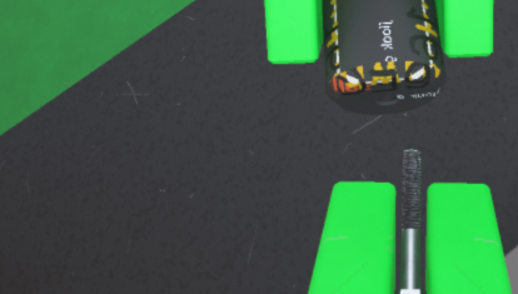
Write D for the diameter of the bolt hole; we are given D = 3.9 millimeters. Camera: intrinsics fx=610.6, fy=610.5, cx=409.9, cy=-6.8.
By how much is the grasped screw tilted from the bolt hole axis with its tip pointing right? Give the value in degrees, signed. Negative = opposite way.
+7

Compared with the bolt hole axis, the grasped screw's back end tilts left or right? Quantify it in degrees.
7° left

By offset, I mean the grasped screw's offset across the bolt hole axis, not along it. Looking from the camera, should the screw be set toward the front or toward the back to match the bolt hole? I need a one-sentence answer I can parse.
It should be set toward the back.

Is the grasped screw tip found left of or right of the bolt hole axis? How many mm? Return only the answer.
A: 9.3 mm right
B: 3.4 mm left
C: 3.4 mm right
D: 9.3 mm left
C

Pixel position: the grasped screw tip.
[411, 151]

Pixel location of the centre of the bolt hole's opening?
[387, 100]

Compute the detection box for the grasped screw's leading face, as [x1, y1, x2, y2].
[402, 149, 421, 154]

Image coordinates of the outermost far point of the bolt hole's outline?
[387, 104]

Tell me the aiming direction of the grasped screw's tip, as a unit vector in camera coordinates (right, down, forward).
[0.01, -0.86, 0.51]

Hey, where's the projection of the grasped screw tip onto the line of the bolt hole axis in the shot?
[394, 177]

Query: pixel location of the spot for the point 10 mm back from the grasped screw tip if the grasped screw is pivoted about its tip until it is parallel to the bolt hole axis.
[419, 216]

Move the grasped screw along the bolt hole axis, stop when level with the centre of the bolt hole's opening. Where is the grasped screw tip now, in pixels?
[402, 67]
